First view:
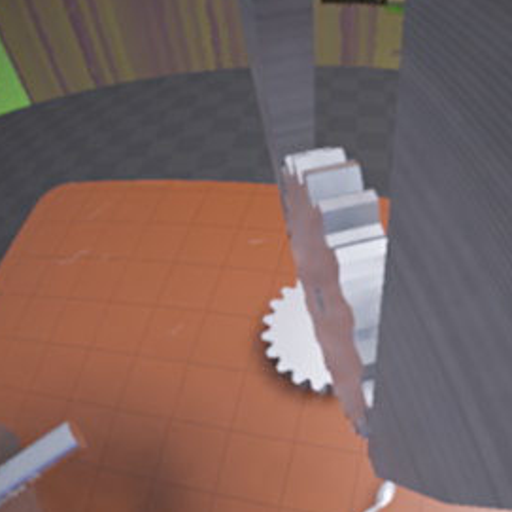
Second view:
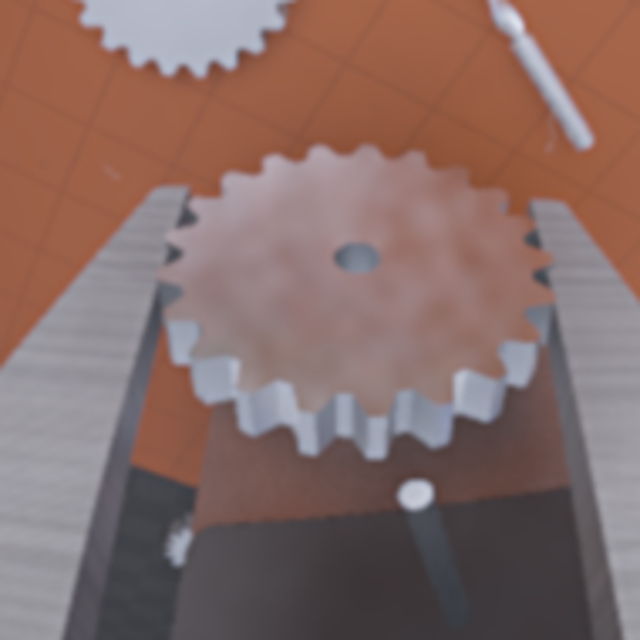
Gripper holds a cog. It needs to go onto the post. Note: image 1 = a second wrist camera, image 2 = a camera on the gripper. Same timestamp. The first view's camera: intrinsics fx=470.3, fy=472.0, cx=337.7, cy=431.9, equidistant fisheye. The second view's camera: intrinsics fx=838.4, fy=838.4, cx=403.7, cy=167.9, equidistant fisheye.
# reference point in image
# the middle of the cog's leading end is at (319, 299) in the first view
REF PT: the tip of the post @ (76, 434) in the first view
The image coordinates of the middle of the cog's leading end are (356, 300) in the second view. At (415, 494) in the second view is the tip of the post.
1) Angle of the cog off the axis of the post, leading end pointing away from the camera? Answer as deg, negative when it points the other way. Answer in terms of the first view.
8
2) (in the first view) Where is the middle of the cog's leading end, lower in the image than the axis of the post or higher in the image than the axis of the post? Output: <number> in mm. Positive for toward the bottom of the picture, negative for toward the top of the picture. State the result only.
0.5
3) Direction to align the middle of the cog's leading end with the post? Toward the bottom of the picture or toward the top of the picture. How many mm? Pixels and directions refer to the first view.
0.5 mm up
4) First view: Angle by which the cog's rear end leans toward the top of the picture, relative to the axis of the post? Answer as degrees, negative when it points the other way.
-12
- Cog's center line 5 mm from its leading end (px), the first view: (349, 292)
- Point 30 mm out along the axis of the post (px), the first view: (237, 339)
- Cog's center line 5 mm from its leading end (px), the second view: (356, 270)
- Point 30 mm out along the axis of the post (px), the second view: (375, 376)
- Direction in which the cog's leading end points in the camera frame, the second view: [-0.06, 0.81, 0.58]
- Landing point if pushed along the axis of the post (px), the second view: (420, 494)
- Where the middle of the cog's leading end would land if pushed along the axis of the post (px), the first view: (77, 437)
